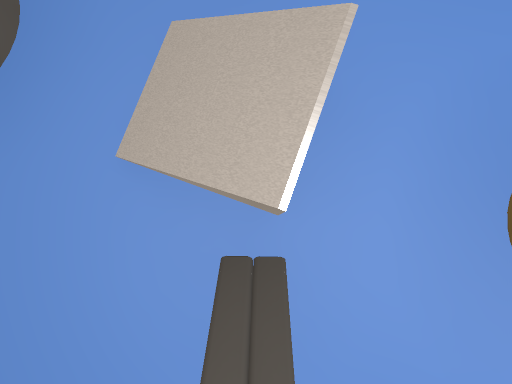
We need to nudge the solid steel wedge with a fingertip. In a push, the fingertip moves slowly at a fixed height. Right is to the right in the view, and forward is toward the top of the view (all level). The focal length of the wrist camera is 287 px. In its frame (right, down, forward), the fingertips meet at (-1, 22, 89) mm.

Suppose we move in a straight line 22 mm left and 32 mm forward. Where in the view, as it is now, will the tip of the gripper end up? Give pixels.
(186, 161)

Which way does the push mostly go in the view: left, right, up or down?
up

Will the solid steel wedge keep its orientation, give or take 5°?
No
